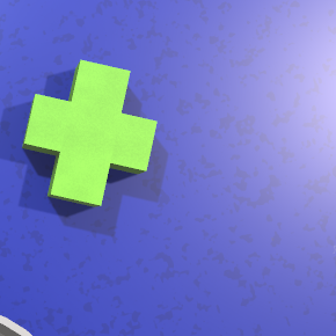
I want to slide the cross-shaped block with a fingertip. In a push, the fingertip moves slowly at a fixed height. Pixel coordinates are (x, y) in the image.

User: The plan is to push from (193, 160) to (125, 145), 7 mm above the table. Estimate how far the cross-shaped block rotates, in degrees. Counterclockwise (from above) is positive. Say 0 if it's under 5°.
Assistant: 0
